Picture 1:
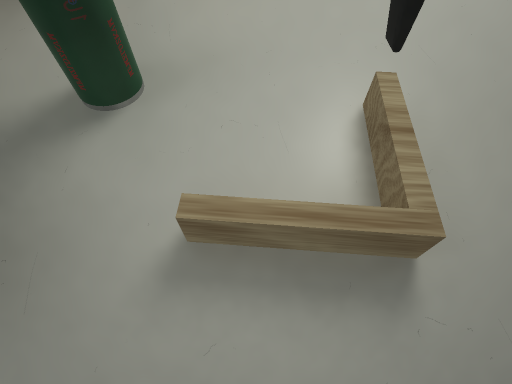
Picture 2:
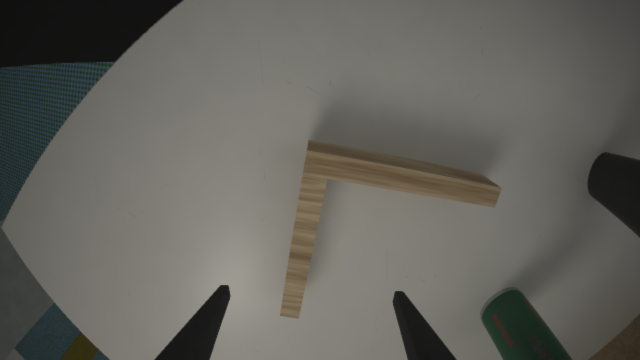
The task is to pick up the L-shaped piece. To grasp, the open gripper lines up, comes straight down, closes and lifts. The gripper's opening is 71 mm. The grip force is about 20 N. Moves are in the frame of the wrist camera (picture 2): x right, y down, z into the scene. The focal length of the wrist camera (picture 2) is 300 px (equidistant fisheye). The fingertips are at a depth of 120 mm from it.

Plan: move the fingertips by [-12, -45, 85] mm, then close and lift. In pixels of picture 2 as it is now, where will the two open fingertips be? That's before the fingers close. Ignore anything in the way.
[246, 184] and [348, 188]

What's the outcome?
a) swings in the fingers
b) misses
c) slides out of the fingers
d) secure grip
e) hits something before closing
d
